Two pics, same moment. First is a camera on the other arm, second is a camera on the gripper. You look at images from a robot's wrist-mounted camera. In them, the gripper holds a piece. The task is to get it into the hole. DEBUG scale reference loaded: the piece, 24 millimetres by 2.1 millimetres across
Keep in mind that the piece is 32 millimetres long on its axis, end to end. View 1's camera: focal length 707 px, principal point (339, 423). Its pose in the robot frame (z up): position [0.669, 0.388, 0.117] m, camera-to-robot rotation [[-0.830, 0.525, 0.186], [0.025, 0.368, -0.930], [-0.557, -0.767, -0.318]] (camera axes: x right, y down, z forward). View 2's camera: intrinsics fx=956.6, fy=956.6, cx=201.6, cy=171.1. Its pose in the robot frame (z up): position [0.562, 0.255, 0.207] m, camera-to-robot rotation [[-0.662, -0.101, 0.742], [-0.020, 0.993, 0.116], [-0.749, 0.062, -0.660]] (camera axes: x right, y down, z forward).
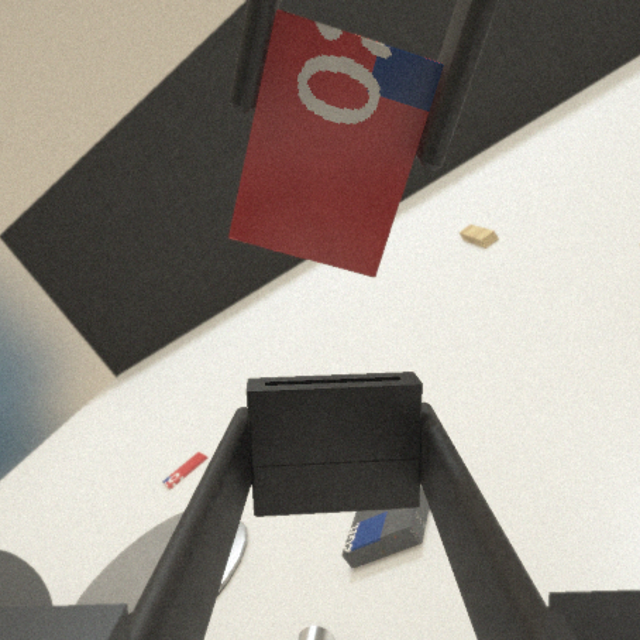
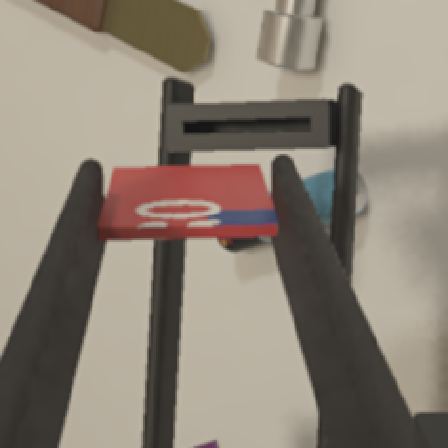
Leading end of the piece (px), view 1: (303, 256)
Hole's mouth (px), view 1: (333, 381)
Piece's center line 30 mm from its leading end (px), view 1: (357, 52)
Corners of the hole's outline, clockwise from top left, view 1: (265, 382), (399, 376), (402, 380), (265, 385)
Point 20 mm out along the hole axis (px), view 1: (331, 267)
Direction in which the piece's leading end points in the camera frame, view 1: [-0.28, 0.84, 0.47]
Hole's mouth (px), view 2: (245, 125)
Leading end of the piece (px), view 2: (186, 171)
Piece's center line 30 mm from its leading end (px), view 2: (188, 227)
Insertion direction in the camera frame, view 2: [0.27, -0.06, 0.96]
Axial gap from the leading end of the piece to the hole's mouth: 22.6 mm
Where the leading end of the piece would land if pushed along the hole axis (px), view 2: (220, 164)
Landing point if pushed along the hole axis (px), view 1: (307, 393)
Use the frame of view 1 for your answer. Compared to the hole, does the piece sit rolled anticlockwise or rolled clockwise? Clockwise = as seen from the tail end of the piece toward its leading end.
Clockwise
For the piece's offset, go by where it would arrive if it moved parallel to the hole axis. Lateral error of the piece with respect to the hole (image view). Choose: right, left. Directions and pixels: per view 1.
Left
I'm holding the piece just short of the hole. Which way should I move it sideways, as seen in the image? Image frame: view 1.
Right.
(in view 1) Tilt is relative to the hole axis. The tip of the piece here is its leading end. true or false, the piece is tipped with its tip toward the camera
false
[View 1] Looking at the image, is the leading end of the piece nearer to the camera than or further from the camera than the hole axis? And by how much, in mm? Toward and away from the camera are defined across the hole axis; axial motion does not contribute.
Nearer, 7.4 mm
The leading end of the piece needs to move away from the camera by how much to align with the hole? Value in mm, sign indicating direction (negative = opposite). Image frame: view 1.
7.4
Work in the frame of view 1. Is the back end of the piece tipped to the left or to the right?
right
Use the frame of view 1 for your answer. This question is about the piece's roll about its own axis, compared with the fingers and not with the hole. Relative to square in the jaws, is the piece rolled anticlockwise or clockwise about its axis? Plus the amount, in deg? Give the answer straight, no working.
0°
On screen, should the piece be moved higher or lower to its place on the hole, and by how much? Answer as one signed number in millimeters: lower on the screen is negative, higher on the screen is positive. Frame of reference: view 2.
+7.2 mm
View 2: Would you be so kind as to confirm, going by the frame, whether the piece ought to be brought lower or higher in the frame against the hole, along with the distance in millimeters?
Higher, 7.2 mm
